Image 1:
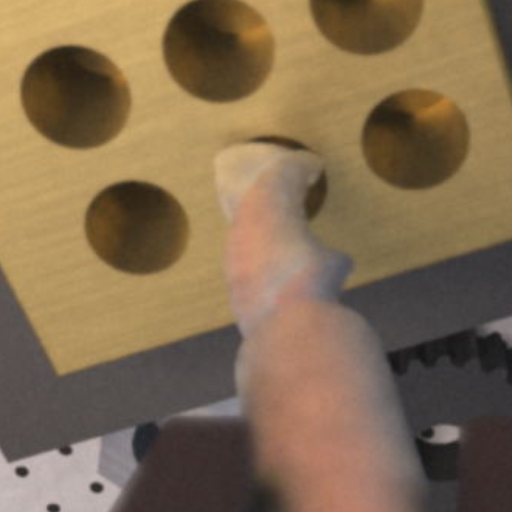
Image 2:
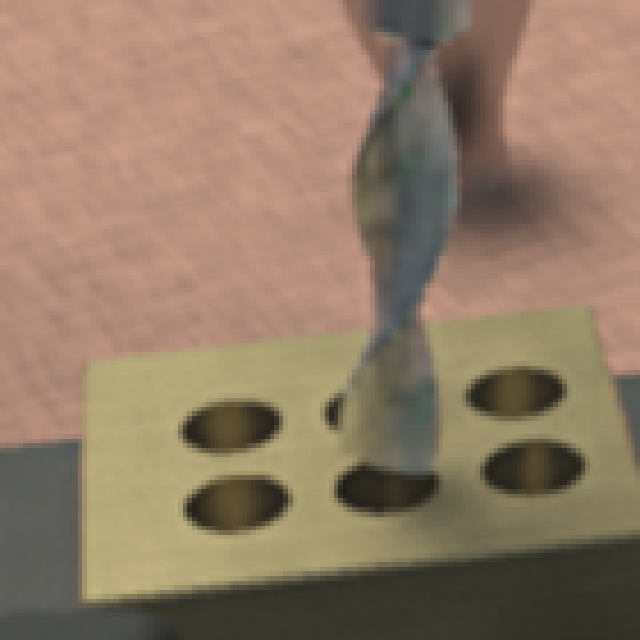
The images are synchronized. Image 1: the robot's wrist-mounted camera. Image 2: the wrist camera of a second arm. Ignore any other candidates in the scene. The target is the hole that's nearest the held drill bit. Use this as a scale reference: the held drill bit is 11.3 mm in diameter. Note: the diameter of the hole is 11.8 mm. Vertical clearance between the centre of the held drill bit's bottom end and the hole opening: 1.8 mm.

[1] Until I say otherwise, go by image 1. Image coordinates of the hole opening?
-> [273, 185]
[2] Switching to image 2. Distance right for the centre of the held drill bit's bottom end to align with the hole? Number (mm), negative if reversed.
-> -0.4
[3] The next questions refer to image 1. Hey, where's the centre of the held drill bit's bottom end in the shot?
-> [267, 167]
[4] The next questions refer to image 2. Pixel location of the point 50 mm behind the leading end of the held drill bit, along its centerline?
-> [413, 24]
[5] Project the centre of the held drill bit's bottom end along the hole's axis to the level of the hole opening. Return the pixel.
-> [388, 470]
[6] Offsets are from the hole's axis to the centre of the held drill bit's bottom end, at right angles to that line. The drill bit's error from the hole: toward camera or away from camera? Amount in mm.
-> Away from camera, 2.9 mm.
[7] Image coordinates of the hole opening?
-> [386, 485]
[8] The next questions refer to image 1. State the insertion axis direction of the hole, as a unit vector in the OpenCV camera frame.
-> [0.00, -0.51, 0.86]
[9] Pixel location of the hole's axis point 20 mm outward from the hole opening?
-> [263, 272]
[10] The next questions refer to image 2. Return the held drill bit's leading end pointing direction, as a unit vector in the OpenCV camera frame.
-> [-0.11, 0.88, 0.46]
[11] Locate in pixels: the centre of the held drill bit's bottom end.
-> [387, 457]
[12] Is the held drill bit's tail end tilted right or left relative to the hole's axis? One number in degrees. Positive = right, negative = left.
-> 9
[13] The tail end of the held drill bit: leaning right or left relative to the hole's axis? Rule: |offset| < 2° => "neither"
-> Right
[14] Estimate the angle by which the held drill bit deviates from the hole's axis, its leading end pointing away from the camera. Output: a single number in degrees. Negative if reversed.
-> -4
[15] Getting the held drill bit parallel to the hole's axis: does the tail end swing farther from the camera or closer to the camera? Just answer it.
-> Closer
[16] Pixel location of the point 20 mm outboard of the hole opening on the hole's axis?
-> [369, 327]
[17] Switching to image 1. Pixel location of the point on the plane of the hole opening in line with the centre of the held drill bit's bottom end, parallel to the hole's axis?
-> [268, 160]
